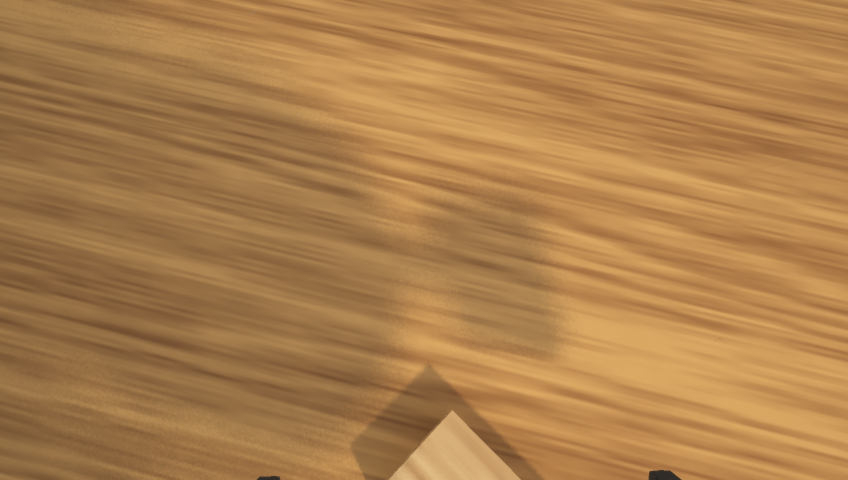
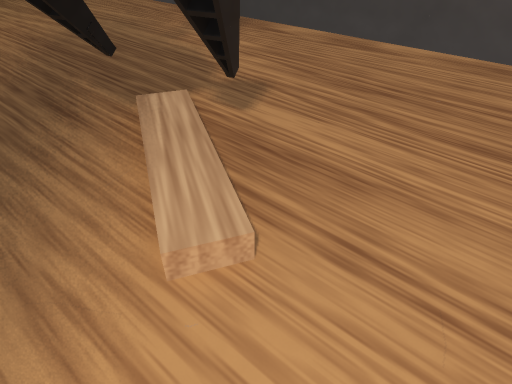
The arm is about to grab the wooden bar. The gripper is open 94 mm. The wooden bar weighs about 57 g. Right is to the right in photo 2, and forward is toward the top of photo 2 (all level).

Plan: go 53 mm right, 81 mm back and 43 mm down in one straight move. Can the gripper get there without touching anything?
No.
